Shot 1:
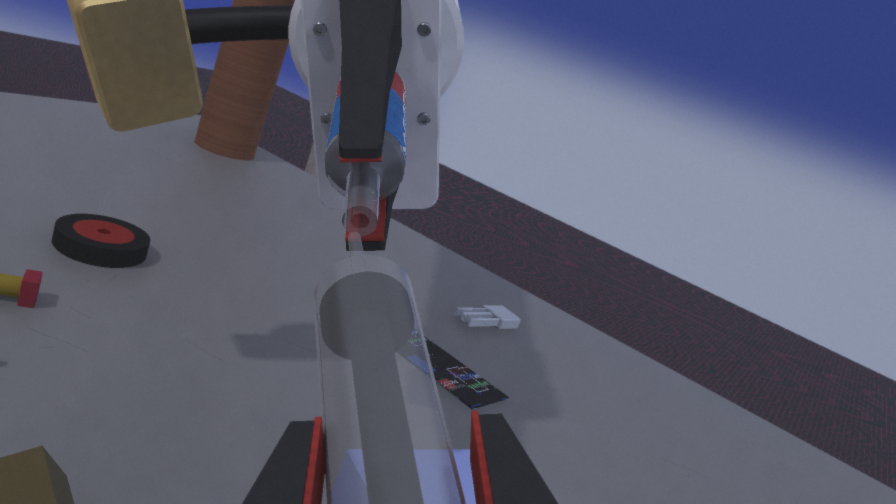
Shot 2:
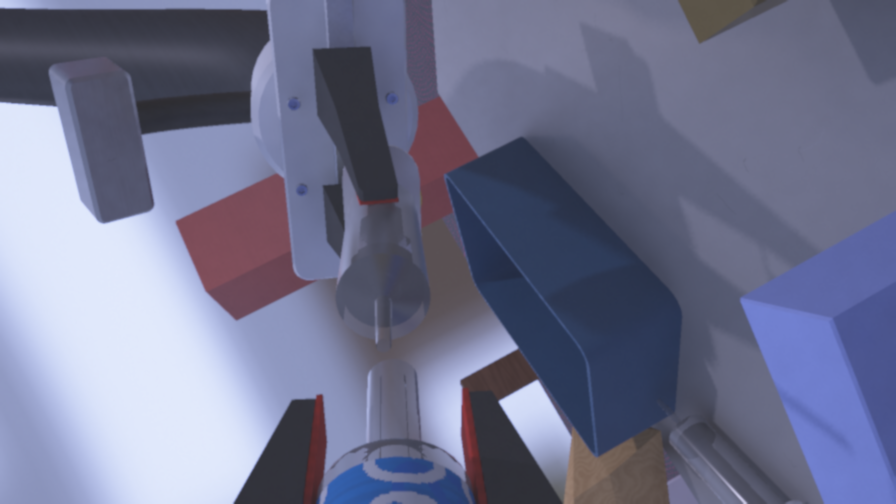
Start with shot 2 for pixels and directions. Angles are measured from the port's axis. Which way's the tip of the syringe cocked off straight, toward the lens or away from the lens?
Toward
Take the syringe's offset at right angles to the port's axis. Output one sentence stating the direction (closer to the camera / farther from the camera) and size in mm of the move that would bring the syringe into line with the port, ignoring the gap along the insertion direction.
Move it 1 mm farther from the camera.
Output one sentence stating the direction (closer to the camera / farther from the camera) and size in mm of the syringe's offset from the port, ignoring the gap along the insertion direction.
The syringe is 1 mm closer to the camera.
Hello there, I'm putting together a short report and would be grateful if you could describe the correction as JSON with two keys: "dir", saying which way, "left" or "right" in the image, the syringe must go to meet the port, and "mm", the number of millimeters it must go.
{"dir": "right", "mm": 2}
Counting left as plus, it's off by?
2 mm
